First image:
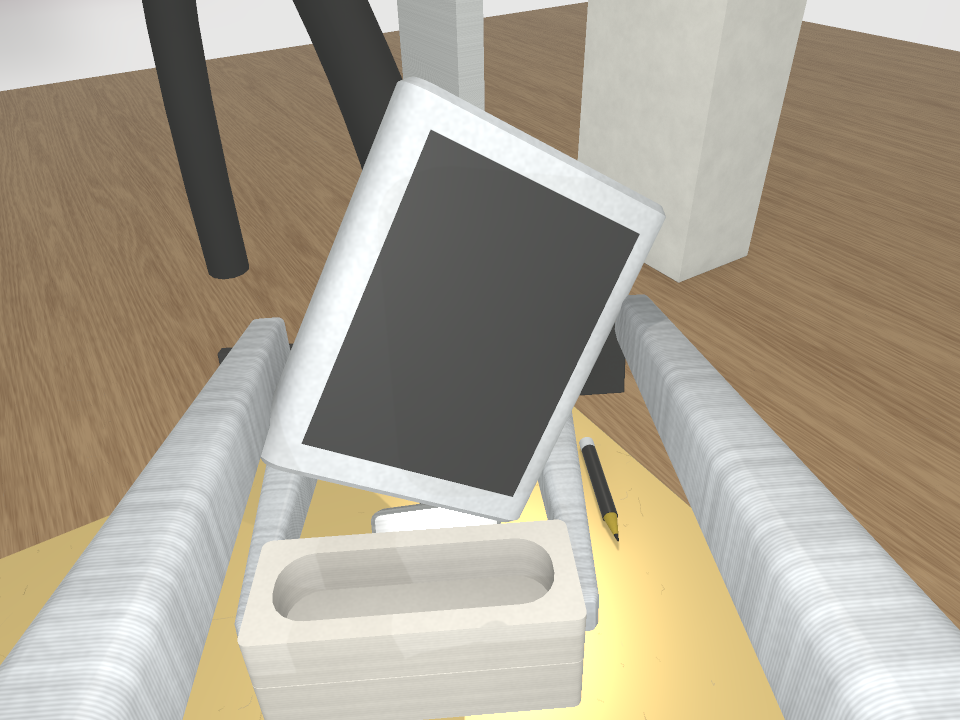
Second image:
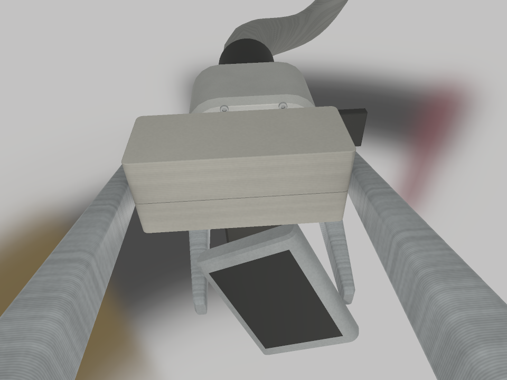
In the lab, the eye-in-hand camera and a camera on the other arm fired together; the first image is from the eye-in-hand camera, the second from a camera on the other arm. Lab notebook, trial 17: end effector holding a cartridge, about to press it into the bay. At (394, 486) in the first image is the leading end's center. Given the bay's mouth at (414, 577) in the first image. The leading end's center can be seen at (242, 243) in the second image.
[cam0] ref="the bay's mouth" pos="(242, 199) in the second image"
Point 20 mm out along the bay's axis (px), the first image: (403, 491)
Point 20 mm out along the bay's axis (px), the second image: (245, 243)
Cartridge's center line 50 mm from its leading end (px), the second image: (305, 335)
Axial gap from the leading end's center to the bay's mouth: 24.9 mm
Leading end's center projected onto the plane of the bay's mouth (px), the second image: (239, 190)
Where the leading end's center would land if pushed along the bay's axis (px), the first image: (409, 597)

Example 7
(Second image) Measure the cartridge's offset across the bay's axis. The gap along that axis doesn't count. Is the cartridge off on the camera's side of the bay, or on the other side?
the other side

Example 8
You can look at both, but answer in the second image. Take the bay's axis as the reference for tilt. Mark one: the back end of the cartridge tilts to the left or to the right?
right

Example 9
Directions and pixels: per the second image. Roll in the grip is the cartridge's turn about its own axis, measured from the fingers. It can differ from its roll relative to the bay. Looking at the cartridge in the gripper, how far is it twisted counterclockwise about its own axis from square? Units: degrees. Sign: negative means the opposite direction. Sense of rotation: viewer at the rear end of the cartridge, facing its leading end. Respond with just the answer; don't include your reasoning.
18.7

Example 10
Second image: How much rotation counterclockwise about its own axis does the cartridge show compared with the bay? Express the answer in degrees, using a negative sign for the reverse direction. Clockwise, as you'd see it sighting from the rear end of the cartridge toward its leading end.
14.2

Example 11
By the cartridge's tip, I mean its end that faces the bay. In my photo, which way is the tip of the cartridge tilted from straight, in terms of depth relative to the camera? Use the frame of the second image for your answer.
Away from the camera

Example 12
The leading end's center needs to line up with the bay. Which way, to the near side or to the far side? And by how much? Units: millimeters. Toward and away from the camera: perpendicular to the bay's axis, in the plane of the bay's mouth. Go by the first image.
Far side, 4.2 mm

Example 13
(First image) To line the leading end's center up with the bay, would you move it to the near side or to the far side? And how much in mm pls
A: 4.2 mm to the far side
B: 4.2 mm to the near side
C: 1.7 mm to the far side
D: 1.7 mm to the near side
A
